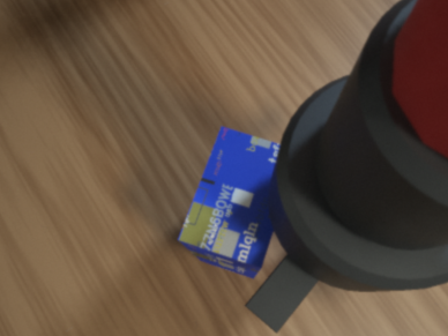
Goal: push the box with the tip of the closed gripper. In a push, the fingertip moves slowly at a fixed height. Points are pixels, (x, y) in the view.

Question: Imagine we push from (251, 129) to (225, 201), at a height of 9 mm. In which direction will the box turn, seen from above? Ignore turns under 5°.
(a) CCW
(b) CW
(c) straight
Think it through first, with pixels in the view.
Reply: In the view, it goes mostly down.
The center of mass is at (240, 216). Projected to the push's height, it's at (240, 228).
The push's line passes left of the center of mass.
Pushing down, left of the center of mass, turns it counterclockwise.
Answer: a
